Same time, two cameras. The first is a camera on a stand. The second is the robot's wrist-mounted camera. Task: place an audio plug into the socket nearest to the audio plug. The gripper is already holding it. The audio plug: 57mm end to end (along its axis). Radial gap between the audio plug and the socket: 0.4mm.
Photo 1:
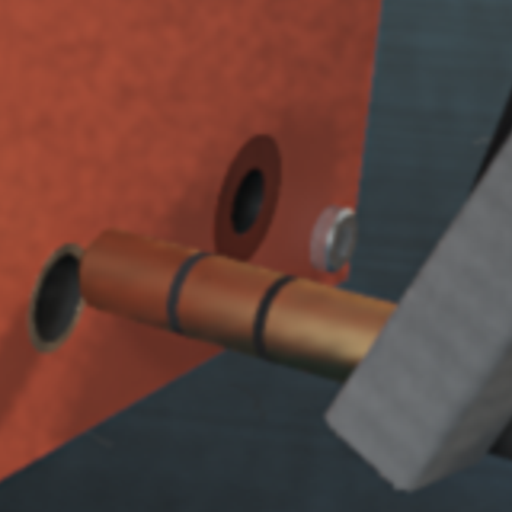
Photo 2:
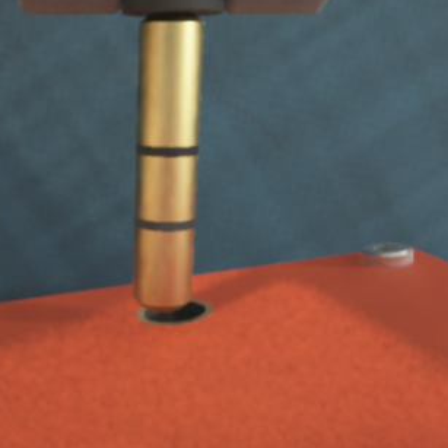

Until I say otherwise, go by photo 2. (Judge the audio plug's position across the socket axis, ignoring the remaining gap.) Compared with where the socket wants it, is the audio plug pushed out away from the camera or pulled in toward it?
Pulled in

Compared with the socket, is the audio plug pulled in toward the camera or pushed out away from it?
Pulled in
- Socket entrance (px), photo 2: [174, 311]
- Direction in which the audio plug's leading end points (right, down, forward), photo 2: [0.00, 0.96, 0.27]
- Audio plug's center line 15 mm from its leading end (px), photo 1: [261, 313]
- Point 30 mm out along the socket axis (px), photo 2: [144, 39]
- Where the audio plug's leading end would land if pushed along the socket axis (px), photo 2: [163, 321]
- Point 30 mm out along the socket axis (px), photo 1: [428, 403]
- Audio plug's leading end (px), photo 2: [161, 304]

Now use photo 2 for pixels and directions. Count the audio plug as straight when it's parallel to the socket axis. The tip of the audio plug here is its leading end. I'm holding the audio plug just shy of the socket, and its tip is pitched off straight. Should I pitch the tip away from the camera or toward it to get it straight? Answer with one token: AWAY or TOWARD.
TOWARD

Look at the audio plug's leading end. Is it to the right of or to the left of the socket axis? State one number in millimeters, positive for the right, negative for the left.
-1.3
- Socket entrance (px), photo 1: [58, 298]

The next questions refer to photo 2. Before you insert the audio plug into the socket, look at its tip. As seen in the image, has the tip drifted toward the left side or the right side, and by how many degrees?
The left side, 8 degrees

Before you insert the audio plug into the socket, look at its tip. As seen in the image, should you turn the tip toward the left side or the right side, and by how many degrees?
The right side, 8 degrees
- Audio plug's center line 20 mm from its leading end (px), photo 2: [168, 118]
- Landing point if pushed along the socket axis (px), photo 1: [72, 259]
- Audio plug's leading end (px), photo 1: [95, 265]

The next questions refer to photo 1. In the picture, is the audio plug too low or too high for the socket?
It's too high in the picture.

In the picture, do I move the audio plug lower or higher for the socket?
Move it lower in the picture.
